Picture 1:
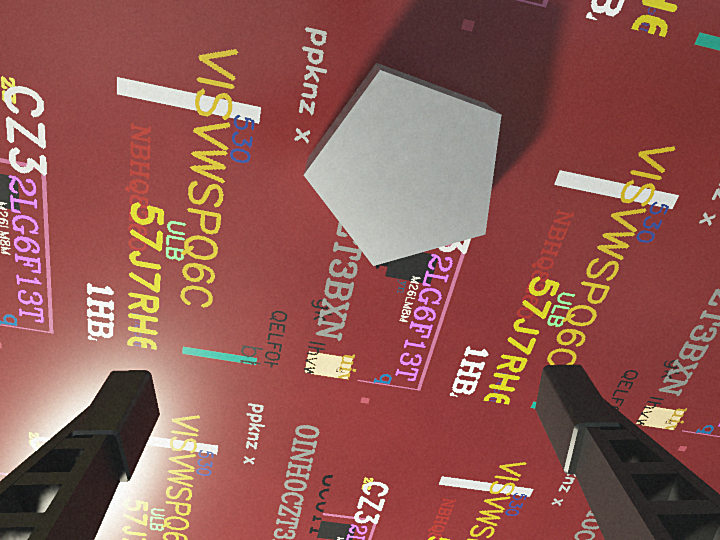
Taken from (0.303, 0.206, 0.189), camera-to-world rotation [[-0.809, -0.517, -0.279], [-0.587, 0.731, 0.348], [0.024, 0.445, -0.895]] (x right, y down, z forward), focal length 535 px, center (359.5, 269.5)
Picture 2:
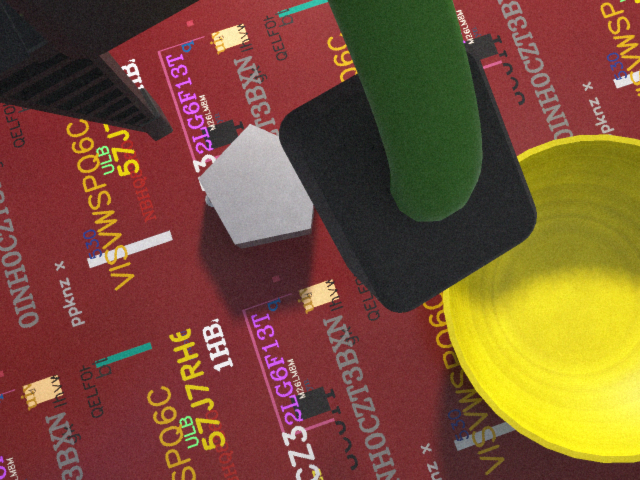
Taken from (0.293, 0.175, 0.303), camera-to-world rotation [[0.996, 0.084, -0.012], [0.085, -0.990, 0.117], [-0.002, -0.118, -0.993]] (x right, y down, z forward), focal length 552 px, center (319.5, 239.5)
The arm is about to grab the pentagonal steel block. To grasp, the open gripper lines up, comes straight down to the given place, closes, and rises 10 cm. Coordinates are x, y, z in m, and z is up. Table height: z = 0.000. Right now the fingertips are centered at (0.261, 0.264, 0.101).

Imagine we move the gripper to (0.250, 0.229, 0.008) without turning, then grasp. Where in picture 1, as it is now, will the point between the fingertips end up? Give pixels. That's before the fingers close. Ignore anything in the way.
(432, 166)

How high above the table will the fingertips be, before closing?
0.008 m

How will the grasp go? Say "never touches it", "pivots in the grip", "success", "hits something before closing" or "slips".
hits something before closing

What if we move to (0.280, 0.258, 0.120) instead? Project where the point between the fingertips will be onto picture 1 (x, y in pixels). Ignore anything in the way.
(276, 387)

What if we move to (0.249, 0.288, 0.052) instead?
(334, 358)

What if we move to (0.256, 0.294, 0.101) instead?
(291, 485)
